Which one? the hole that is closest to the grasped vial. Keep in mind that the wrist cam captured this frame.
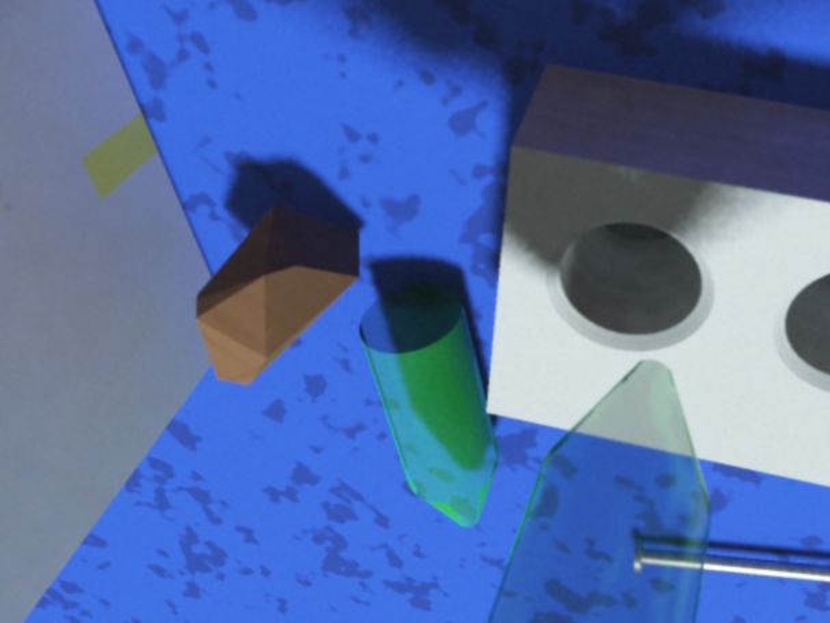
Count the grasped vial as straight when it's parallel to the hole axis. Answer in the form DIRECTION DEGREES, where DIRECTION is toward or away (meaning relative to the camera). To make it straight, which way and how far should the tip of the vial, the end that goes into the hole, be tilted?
away 5
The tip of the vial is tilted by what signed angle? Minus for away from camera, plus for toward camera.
+5°
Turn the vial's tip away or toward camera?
away
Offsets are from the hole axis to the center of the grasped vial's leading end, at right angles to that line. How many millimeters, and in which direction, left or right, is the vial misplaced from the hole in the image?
3.5 mm, right
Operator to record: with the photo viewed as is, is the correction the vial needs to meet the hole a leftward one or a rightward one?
Leftward
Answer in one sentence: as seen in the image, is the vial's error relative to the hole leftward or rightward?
Its error is rightward.
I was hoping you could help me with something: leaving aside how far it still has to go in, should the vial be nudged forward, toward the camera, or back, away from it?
forward
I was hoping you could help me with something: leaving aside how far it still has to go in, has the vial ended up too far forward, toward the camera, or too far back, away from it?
back
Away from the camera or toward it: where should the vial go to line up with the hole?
Toward it
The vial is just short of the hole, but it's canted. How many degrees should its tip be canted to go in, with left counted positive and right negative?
+7°
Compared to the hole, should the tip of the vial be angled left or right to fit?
Left.
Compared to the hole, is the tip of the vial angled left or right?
Right.
